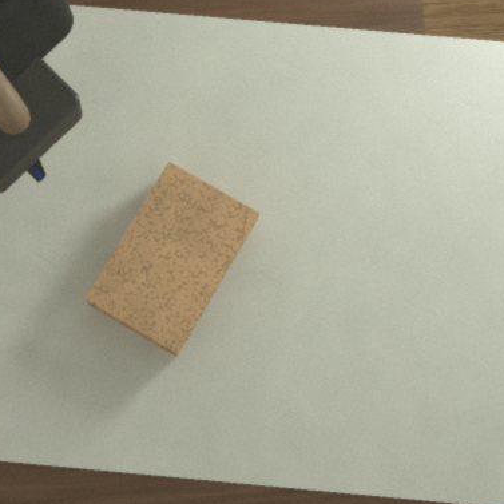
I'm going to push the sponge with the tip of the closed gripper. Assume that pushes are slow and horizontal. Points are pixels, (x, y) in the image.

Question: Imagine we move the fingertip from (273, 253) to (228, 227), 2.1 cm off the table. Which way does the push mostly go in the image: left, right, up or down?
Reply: left

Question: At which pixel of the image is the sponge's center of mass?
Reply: (172, 260)

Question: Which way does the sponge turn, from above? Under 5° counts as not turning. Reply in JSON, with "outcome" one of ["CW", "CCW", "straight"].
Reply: {"outcome": "CCW"}
